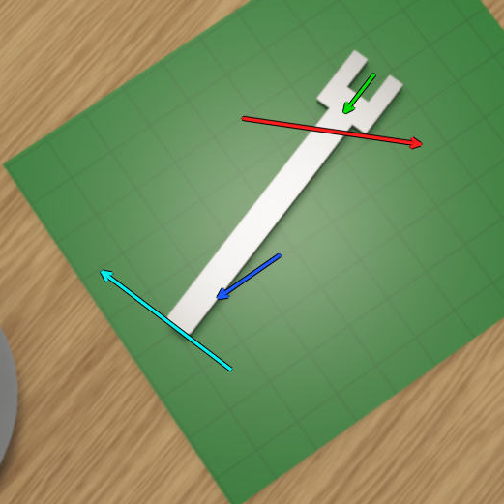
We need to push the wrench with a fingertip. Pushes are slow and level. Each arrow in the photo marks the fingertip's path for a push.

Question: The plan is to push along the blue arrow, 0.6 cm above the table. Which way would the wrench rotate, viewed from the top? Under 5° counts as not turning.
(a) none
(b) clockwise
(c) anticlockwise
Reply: a
